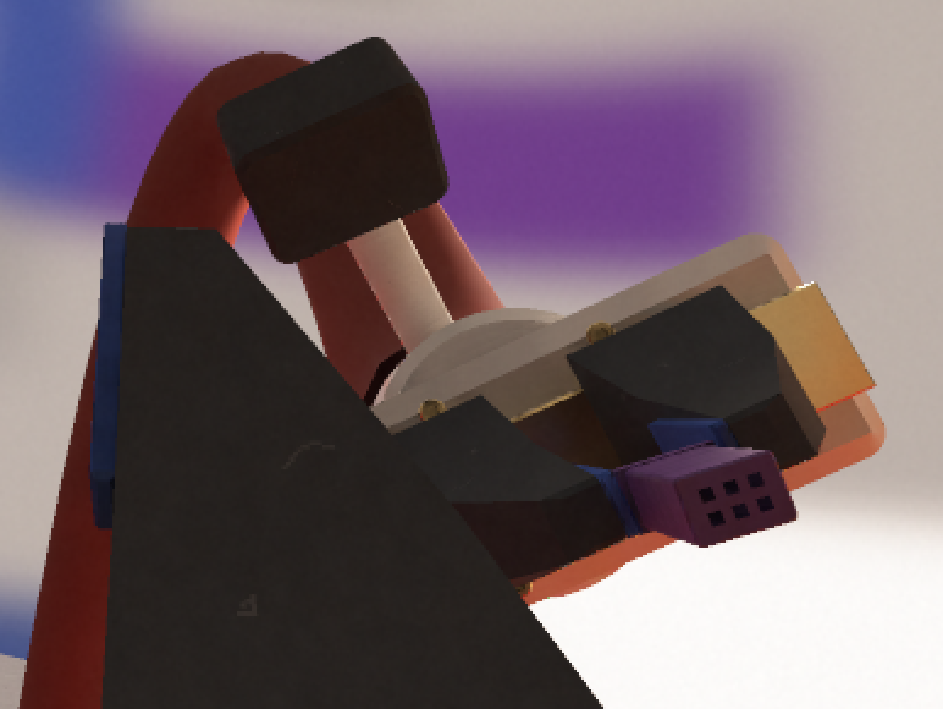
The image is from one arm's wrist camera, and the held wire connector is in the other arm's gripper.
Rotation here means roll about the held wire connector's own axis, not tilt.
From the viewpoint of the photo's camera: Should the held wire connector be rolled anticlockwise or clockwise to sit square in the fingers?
anticlockwise
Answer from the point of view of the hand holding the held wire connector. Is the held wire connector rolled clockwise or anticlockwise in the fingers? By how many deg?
anticlockwise, 7°
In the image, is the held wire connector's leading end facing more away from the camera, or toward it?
toward
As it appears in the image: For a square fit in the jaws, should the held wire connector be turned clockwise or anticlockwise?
anticlockwise
